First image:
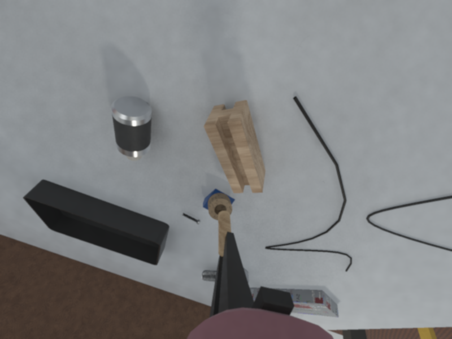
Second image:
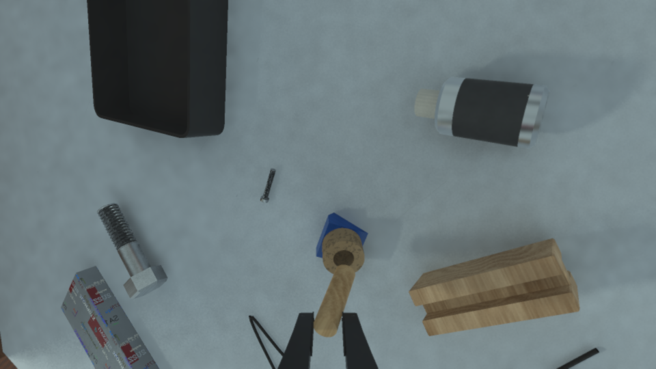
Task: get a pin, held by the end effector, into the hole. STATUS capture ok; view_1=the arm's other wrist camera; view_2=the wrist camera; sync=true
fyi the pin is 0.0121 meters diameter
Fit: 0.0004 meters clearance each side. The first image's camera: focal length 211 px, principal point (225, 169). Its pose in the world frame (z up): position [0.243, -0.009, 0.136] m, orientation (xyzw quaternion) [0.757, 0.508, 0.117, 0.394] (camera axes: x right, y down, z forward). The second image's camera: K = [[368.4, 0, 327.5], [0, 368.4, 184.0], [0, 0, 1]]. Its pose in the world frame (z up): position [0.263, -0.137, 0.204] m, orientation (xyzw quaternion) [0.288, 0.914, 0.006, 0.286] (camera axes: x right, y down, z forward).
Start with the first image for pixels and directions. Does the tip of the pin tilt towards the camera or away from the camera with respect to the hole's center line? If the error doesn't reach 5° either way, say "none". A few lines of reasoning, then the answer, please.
If it were straight, the pin would be seen about 30° from end-on
It's seen about 47° from end-on
Its tail end leans 47 - 30 = 17° away from the camera, so its tip points towards the camera
Answer: towards
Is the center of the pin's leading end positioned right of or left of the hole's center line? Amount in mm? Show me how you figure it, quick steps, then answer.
Tip at (224, 214), hole at (220, 209)
Gap along the axis ≈ 10.1 mm
Pushed straight in, it lands at (223, 210)
Its miss has a component of 2.5 px right
Scale that way ≈ 0.94 px/mm
Offset = 2.5 / 0.94 = 2.7 mm
Answer: right, 2.7 mm
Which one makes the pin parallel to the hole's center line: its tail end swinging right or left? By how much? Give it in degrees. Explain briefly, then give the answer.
Tip at (224, 214)
20 mm back along its center line: (224, 230)
If it were straight, that would be at (226, 225)
The difference has a component of 2.8 px left
At about 1.07 px/mm, that's 2.8 / 1.07 = 2.6 mm
Its tail end leans asin(2.6 / 20) = 7° that way, so its tip points right
Answer: right, 7°
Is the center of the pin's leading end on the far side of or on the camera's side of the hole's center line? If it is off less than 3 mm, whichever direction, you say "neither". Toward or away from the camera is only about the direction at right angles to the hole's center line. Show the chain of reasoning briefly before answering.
The first image: tip at (224, 214), hole at (220, 209)
The second image: tip at (345, 273), hole at (343, 258)
Let g be the gap along the axis, d the offset away from the first image's camera, and s the offset to the right in the first image
s ≈ 2.6 mm
In the first image it looks 5.8 mm out along the axis: 0.48 g + 0.88 d - 0.01 s = 5.8
In the second image it looks -0.3 mm across the axis (right is positive): -0.95 d + 0.31 s = -0.3
Solving: g = 10.0 mm, d = 1.2 mm
Answer: neither
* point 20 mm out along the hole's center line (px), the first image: (222, 219)
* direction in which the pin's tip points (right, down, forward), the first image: [-0.04, -0.57, 0.82]
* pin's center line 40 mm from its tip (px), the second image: (326, 322)
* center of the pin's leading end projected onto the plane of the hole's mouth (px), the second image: (343, 262)
